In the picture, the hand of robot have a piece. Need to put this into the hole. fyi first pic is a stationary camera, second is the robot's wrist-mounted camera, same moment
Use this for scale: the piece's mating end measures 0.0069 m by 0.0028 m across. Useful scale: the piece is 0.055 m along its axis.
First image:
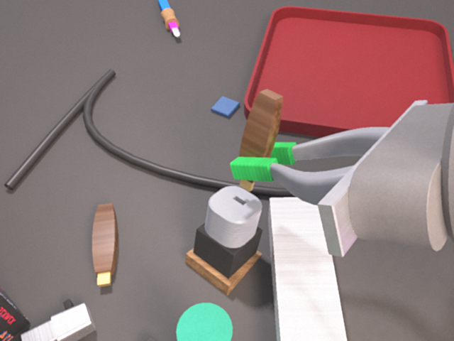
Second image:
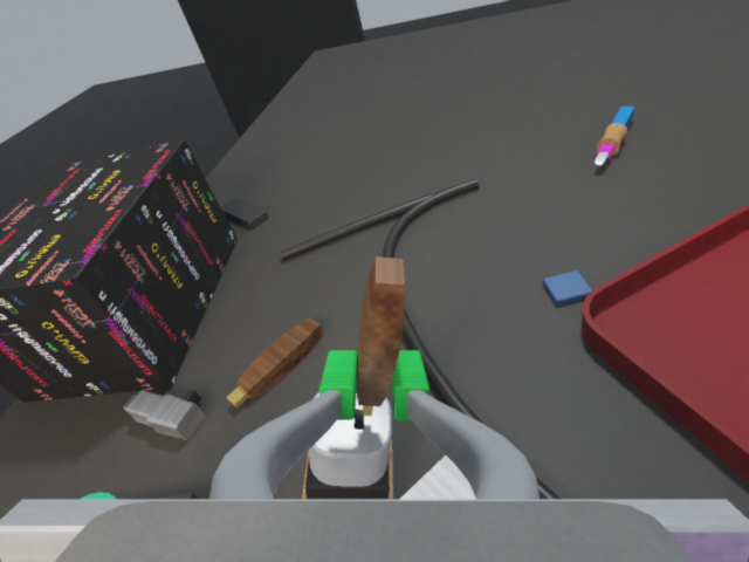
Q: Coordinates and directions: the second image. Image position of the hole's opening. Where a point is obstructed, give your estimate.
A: (359, 419)
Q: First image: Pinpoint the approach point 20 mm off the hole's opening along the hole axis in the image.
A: (245, 171)
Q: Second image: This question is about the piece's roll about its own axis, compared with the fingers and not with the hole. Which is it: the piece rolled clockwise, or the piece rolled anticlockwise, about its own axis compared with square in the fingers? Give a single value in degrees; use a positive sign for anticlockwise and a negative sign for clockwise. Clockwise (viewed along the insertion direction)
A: 0.0
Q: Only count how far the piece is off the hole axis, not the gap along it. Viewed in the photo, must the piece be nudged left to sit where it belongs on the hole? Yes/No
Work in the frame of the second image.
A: Yes
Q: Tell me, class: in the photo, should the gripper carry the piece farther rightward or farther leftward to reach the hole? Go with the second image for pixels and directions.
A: It should carry it farther leftward.
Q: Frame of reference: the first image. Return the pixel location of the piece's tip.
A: (245, 187)
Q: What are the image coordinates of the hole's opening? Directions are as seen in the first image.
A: (239, 200)
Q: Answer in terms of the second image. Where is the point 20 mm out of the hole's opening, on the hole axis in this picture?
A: (360, 381)
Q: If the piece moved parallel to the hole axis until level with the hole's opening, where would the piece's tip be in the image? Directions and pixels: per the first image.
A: (243, 199)
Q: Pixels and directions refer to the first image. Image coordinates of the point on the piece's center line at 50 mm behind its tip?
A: (268, 104)
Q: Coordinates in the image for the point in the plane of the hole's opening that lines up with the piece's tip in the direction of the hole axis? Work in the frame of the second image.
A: (366, 421)
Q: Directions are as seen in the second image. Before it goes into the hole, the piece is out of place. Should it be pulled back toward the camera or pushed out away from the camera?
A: Pushed out
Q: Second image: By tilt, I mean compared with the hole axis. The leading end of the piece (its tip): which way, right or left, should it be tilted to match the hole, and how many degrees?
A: Right, 3.4°
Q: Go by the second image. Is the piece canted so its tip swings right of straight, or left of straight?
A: Left
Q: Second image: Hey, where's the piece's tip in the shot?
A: (367, 406)
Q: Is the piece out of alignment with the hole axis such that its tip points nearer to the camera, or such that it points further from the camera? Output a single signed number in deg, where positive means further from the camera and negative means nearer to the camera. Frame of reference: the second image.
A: 0.3
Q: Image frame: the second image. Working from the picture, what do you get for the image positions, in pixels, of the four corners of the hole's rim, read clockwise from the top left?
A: (354, 408), (364, 409), (364, 429), (353, 429)
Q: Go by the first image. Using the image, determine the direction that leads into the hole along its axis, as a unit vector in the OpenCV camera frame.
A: [-0.15, 0.78, 0.61]
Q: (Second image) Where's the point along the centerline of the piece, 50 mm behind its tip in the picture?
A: (386, 287)
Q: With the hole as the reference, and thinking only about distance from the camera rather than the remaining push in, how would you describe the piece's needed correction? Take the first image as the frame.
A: Closer to the camera
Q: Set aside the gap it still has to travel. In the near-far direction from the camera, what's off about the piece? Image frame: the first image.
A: It's too far from the camera.
